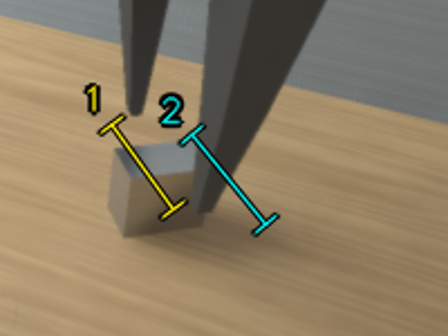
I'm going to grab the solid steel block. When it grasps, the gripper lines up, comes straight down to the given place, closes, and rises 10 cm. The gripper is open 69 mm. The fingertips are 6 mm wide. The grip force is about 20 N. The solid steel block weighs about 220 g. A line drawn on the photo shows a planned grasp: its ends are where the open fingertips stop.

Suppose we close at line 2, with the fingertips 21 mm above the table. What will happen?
The fingers miss it, and close on air.
